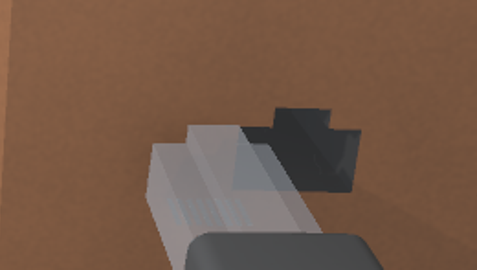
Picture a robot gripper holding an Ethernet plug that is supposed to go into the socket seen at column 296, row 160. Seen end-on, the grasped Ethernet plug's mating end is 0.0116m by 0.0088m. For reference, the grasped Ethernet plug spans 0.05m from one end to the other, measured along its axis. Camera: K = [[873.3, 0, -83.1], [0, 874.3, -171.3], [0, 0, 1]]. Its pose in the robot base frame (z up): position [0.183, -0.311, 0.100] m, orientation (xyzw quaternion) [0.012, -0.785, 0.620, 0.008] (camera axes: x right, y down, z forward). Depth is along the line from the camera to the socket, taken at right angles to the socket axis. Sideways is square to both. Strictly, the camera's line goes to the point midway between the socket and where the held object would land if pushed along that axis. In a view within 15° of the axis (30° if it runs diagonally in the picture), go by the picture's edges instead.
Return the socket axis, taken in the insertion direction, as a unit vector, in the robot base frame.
[0.00, -1.00, 0.00]

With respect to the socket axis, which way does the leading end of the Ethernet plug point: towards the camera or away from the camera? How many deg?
towards, 5°

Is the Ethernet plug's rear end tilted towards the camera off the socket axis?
no

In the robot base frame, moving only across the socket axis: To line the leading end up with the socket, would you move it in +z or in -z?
+z

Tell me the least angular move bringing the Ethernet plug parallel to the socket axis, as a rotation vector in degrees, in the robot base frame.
[5, 0, -2]

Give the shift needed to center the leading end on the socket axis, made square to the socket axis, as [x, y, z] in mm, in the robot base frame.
[-9.2, 0.0, 0.9]
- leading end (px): (205, 169)
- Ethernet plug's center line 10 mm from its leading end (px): (242, 245)
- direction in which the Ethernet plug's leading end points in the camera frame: [-0.02, -0.32, 0.95]
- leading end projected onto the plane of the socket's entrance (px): (203, 165)
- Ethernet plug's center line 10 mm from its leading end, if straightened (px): (240, 237)
